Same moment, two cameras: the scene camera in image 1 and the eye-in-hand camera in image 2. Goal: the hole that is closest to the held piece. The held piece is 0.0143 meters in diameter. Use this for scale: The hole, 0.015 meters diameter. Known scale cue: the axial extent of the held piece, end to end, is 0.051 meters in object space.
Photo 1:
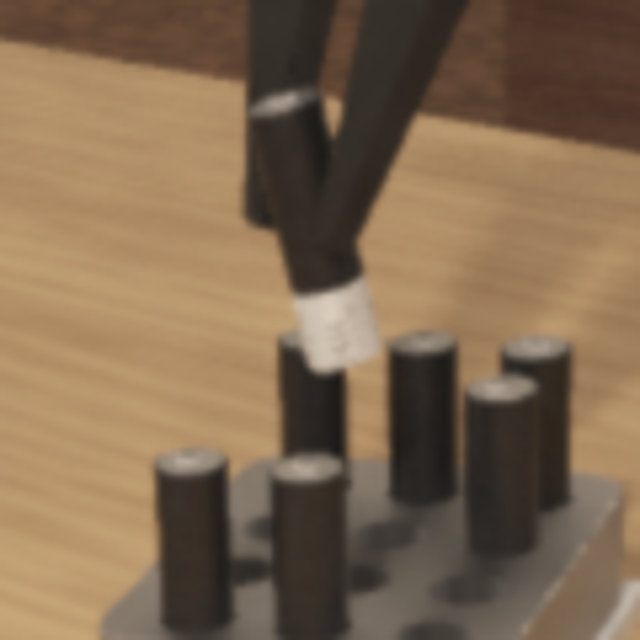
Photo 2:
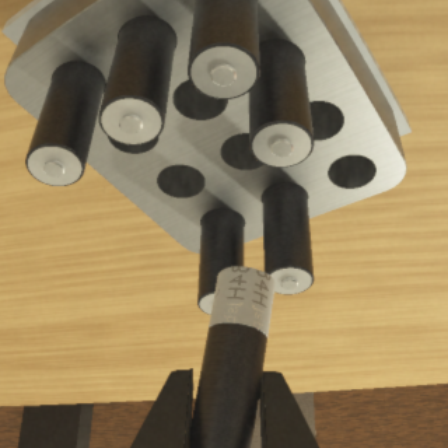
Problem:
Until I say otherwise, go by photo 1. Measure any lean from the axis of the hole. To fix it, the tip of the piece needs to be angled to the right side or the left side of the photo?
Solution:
It needs to be angled to the left side.

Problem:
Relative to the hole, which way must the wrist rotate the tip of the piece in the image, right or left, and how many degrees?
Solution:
Left, 12 degrees

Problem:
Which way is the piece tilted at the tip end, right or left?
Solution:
Right
